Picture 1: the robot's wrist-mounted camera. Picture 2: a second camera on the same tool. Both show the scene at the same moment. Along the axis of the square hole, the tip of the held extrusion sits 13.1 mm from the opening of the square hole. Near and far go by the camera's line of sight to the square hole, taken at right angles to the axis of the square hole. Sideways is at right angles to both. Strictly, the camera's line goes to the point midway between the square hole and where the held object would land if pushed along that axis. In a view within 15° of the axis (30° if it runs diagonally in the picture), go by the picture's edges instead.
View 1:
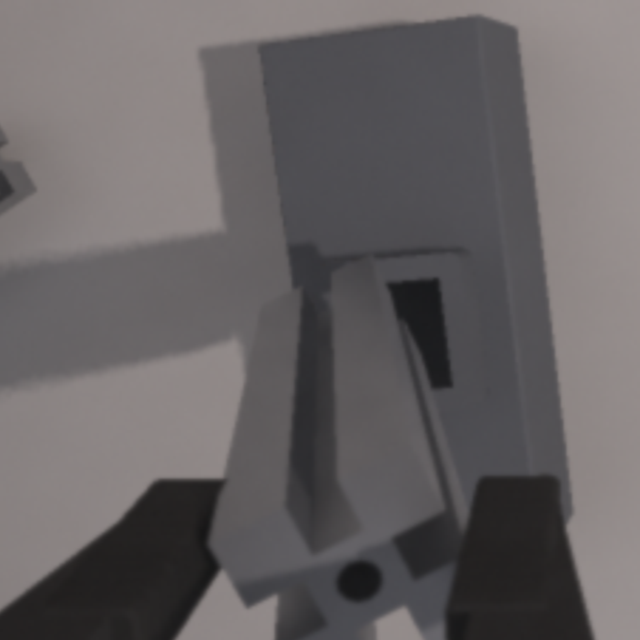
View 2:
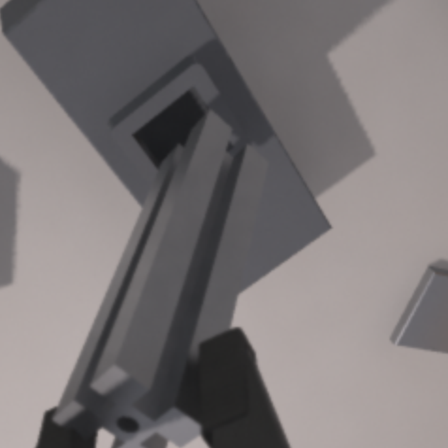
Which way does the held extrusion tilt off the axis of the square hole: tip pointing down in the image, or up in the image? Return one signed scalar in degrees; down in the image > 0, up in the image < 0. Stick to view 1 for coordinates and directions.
-14
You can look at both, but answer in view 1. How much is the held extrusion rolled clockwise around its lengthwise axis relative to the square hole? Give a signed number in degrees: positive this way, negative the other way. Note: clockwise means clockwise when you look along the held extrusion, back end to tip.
-17
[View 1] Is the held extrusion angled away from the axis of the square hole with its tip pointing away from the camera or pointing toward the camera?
away
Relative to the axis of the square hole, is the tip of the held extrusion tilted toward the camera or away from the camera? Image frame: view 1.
away
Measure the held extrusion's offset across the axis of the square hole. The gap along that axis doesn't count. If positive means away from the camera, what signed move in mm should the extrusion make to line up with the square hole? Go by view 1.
-2 mm
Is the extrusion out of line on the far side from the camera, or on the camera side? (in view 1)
On the far side from the camera, 2 mm.
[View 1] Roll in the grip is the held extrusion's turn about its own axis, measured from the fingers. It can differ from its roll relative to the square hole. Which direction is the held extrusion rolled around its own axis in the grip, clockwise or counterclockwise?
counterclockwise
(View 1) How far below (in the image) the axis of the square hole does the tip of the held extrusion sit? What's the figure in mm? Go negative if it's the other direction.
-5
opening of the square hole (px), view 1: (393, 337)
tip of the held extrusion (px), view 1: (342, 330)
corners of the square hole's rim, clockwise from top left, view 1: (333, 287), (439, 277), (453, 387), (348, 395)
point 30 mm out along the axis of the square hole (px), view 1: (324, 371)
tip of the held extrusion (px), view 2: (214, 162)
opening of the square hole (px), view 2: (183, 141)
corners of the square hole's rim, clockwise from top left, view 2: (131, 134), (193, 85), (234, 147), (174, 192)
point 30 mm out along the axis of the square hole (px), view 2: (211, 185)
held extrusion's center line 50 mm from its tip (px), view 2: (176, 276)
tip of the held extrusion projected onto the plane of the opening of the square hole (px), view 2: (202, 144)
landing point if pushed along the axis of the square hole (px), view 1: (372, 317)
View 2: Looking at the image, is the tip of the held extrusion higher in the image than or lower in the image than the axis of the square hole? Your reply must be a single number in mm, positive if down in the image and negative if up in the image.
1
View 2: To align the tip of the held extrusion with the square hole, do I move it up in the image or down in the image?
up
